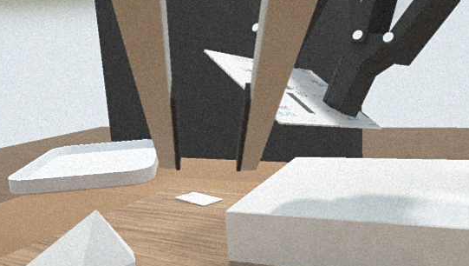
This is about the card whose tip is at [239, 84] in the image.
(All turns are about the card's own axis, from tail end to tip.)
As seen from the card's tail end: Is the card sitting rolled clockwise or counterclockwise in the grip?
Counterclockwise
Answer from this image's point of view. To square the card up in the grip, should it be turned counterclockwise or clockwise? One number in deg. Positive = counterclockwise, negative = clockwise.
26
